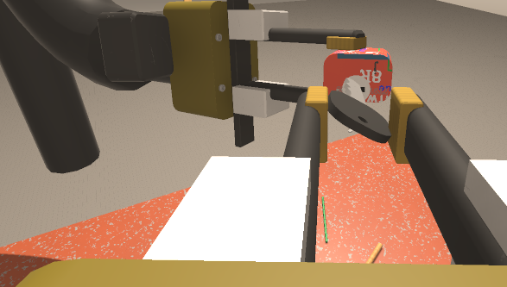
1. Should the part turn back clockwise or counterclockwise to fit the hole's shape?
counterclockwise

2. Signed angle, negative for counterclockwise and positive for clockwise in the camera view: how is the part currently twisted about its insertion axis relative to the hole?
29°

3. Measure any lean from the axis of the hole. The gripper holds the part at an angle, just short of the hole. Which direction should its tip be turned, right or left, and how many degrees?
Right, 9 degrees

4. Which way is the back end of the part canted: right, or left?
It's canted right.

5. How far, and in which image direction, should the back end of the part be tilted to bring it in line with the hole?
9° to the left

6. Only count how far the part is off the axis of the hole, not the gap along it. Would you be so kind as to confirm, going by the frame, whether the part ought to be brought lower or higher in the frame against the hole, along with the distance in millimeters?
Lower, 5.4 mm

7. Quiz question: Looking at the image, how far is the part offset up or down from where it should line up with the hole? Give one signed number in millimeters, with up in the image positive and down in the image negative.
+5.4 mm

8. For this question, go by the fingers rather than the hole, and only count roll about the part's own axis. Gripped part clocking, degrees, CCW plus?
-29°

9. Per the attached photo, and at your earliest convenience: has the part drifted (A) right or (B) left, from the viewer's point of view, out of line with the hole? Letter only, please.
B

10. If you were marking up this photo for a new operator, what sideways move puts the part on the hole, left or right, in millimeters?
Right, 2.5 mm

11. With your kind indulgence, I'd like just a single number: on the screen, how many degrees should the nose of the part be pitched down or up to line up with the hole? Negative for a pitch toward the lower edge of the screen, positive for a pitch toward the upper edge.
-5°
